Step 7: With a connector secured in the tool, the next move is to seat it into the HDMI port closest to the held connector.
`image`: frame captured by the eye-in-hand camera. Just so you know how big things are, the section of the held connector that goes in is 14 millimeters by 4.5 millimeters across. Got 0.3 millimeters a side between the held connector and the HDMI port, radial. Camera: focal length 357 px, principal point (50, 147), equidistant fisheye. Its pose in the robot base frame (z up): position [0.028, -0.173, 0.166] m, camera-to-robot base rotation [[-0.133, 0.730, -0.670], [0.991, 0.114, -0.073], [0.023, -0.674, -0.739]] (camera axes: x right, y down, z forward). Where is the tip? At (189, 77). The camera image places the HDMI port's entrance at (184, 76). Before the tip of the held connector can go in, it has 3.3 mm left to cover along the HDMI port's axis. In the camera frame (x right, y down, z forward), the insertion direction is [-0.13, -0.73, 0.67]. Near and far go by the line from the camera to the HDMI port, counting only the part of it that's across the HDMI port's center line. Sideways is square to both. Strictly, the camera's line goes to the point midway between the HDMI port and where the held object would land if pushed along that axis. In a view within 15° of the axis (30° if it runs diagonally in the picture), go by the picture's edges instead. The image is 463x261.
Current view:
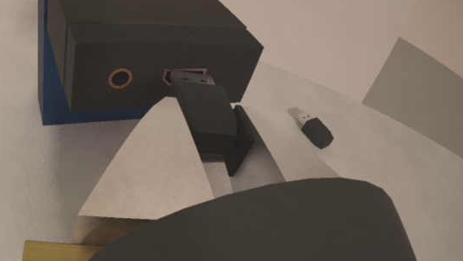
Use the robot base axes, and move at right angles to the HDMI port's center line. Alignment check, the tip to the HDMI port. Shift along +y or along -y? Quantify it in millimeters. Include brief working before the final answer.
Move right ≈ -1.5 mm, along [-0.20, 0.72, 0.67]
Move farther from the camera ≈ 1.5 mm, along [-0.17, 0.64, -0.75]
y: -1.5 × 0.72 + 1.5 × 0.64 = -0.1 mm
Answer: -y, 0.1 mm
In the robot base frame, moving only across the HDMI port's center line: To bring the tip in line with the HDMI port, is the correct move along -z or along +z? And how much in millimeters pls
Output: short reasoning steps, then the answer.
Move right ≈ -1.5 mm, along [-0.20, 0.72, 0.67]
Move farther from the camera ≈ 1.5 mm, along [-0.17, 0.64, -0.75]
z: -1.5 × 0.67 + 1.5 × -0.75 = -2.1 mm
Answer: -z, 2.1 mm
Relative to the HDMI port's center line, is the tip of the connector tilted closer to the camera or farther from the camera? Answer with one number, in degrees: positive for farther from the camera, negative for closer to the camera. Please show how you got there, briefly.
If it were straight, the connector would be seen about 46° from end-on
It's seen about 39° from end-on
Its tail end leans 46 - 39 = 7° closer to the camera, so its tip points farther from the camera
Answer: 7
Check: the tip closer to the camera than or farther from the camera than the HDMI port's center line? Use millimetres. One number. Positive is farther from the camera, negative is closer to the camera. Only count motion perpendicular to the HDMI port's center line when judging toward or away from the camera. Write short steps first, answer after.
Tip at (189, 77), HDMI port at (184, 76)
Gap along the axis ≈ 3.3 mm
Pushed straight in, it lands at (186, 71)
Its miss has a component of 3.1 px closer to the camera
Scale that way ≈ 2.08 px/mm
Offset = 3.1 / 2.08 = 1.5 mm
Answer: -1.5
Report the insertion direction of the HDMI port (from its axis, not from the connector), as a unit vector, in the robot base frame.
[-0.96, -0.26, 0.00]
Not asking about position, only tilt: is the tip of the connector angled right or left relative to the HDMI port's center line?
Right
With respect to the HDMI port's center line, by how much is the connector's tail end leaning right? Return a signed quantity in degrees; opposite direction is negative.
-9
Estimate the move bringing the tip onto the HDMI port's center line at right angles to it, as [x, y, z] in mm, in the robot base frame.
[0.0, -0.1, -2.1]
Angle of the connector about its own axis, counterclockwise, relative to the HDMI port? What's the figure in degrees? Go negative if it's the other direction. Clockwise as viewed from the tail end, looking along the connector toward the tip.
0
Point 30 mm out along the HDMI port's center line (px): (223, 140)
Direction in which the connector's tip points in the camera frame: [0.08, -0.73, 0.68]
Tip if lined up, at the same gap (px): (188, 82)
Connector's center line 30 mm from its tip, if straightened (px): (230, 143)
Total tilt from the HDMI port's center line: 12°
